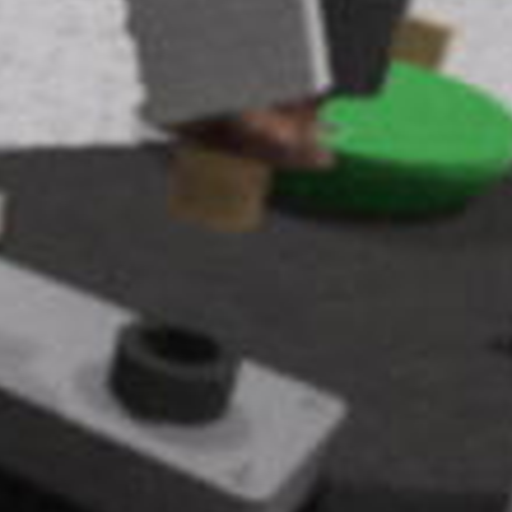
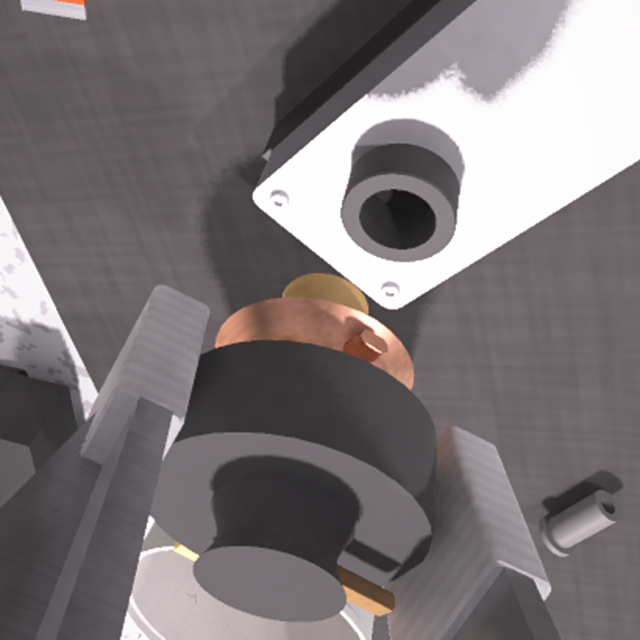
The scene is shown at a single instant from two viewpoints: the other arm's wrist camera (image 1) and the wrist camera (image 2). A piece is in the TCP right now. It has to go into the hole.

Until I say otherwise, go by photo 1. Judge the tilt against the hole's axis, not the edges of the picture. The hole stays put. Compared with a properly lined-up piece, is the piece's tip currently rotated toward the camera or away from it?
The tip is rotated 3.3° toward the camera.
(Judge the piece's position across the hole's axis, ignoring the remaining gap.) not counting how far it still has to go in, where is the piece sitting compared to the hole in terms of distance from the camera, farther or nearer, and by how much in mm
nearer, 10.1 mm
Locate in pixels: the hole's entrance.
(179, 345)
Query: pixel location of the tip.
(209, 213)
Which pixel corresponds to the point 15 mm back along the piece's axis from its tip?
(233, 126)
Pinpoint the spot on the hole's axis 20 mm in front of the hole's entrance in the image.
(202, 246)
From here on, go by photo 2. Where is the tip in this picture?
(325, 302)
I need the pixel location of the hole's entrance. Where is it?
(397, 220)
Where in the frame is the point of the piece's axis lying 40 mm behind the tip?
(283, 514)
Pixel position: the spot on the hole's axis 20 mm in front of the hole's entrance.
(384, 286)
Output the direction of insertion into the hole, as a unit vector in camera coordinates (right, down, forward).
[0.22, -0.58, 0.78]
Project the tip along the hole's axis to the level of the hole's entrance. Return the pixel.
(353, 200)
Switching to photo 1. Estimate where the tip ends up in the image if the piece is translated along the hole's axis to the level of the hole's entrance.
(172, 369)
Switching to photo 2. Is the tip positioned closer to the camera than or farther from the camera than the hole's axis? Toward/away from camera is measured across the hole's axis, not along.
Closer
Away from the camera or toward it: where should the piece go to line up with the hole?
Away from it
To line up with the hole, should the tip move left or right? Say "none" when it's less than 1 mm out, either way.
Right
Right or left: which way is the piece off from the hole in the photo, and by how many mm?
Left, 9.8 mm
